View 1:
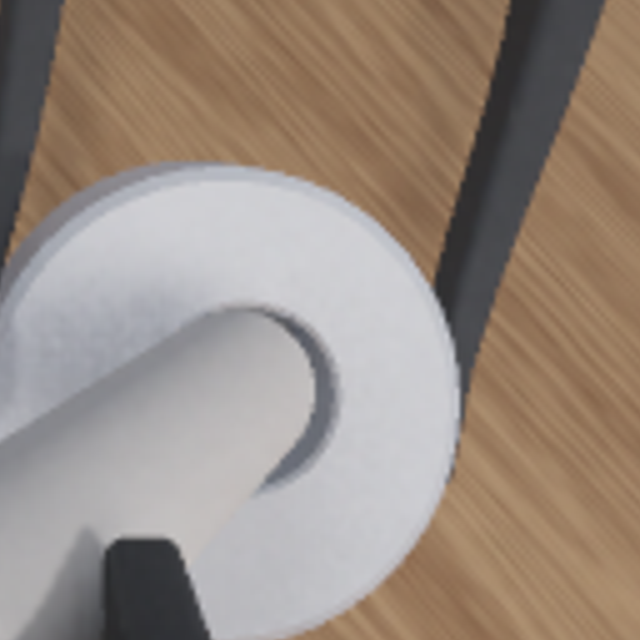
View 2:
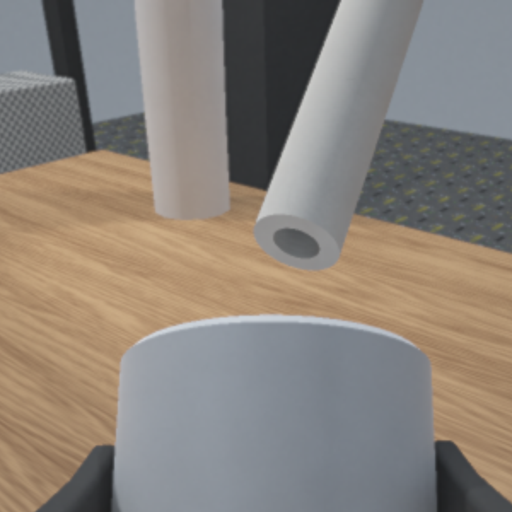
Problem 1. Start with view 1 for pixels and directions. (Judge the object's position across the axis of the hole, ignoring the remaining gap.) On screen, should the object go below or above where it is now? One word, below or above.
below

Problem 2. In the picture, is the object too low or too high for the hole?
It's too high in the picture.

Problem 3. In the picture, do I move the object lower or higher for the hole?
Move it lower in the picture.

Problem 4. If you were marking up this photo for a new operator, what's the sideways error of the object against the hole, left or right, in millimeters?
Left, 4.5 mm

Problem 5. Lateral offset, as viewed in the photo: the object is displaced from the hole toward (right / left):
Left

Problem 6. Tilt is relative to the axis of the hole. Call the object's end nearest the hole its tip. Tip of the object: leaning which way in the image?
Right

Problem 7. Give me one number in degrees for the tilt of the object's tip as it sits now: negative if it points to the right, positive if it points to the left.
-18°
